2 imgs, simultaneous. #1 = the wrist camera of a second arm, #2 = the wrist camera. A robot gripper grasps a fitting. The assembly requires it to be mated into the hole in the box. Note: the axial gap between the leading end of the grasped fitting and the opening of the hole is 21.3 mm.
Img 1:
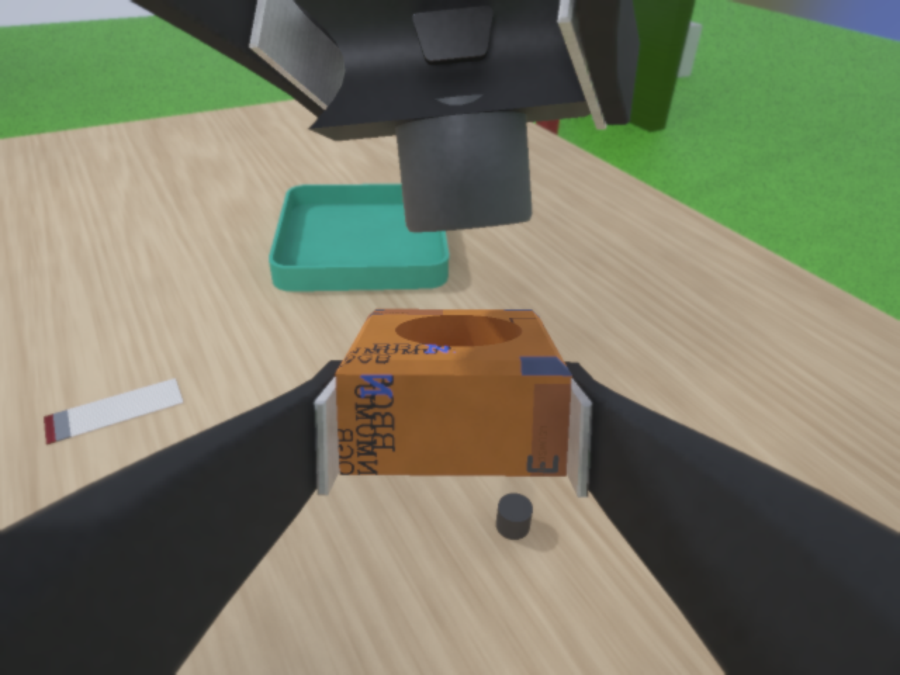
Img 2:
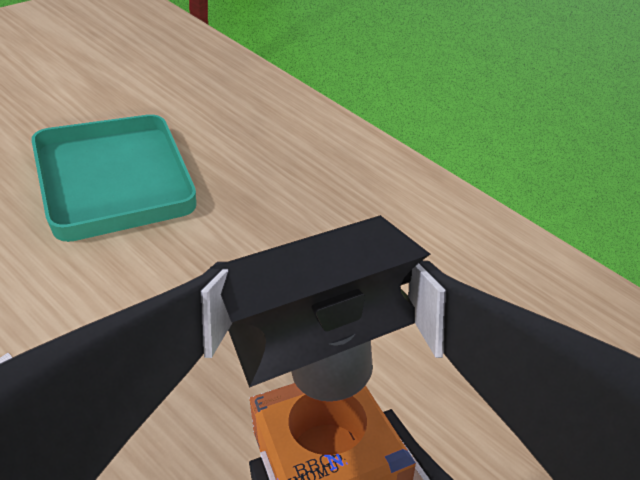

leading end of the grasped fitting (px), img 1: [469, 225]
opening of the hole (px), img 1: [458, 329]
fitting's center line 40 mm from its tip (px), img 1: [450, 10]
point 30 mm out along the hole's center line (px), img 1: [459, 181]
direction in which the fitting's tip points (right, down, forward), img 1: [0.09, 0.97, 0.22]
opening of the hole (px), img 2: [327, 419]
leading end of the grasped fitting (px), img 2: [332, 370]
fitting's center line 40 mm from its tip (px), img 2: [317, 264]
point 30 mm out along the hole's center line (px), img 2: [327, 353]
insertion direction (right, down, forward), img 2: [0.01, 0.86, 0.50]
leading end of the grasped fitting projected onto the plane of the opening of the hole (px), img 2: [332, 415]
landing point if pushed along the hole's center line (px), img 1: [468, 328]
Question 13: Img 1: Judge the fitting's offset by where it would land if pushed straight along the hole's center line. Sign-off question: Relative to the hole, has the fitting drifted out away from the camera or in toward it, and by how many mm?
Out away from the camera, 0.8 mm
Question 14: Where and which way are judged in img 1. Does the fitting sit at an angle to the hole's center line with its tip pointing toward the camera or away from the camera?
toward
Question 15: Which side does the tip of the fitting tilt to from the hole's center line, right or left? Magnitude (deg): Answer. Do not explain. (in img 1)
right, 6 degrees
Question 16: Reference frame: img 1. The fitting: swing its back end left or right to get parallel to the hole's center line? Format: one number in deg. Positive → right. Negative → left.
6
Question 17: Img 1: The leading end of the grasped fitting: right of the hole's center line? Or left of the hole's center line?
right
